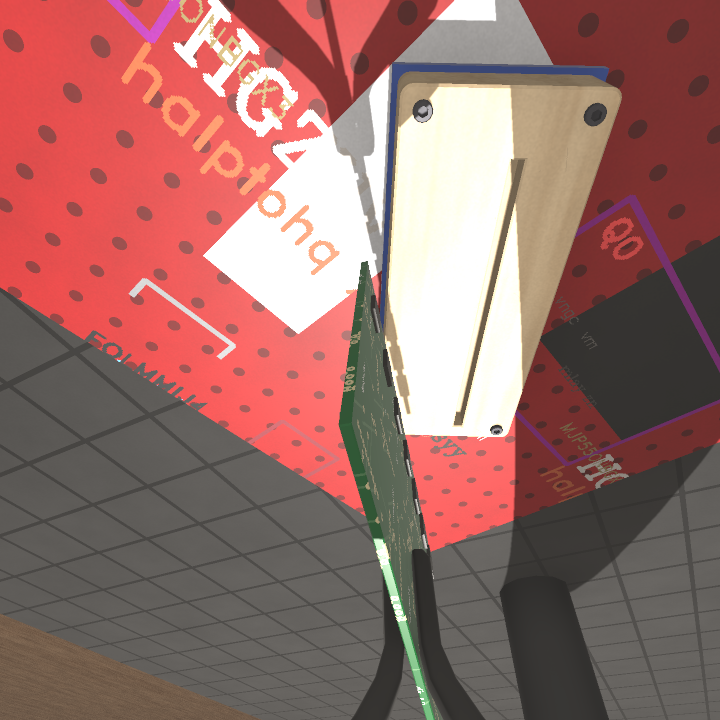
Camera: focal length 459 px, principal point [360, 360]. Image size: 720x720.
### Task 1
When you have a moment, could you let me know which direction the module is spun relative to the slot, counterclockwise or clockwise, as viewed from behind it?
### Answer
Counterclockwise

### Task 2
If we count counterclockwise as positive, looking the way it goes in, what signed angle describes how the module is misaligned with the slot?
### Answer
14°

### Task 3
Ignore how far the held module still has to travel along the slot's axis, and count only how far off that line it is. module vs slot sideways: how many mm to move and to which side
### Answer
29.1 mm, right

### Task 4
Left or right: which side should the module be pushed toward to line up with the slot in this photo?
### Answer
right

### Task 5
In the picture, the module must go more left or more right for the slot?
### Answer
More right

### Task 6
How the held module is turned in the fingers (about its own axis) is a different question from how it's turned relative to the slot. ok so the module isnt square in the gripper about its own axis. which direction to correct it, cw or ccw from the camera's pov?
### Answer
cw

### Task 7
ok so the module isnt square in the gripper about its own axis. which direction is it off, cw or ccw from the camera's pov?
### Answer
ccw

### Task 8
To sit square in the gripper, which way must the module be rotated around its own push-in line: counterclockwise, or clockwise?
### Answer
It must be rotated clockwise, by 13 degrees.

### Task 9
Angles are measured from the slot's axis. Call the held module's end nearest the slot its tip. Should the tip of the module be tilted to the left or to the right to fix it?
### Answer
The tip should be tilted to the right.

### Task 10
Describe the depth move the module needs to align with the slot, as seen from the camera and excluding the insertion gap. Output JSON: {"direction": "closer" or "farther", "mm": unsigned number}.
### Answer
{"direction": "closer", "mm": 7.1}

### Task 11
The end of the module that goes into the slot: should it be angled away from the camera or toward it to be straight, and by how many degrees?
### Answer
Toward the camera, 11°
